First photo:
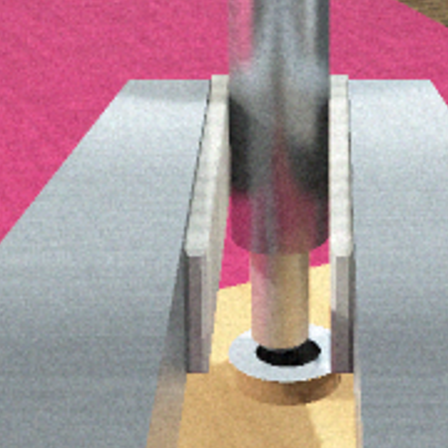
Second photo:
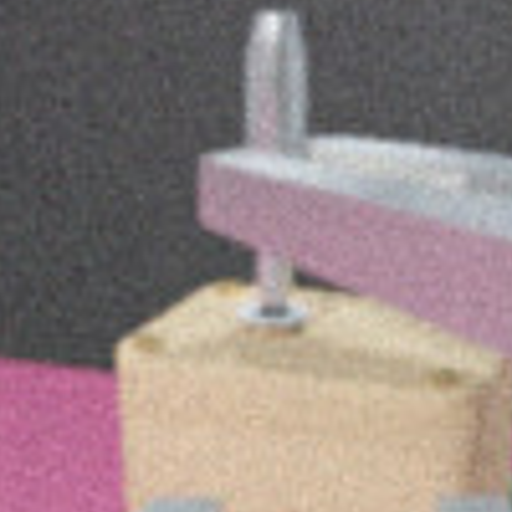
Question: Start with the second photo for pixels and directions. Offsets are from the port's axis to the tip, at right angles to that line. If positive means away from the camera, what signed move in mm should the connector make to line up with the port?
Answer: +1.1 mm
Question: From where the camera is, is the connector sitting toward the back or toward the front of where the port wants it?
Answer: front
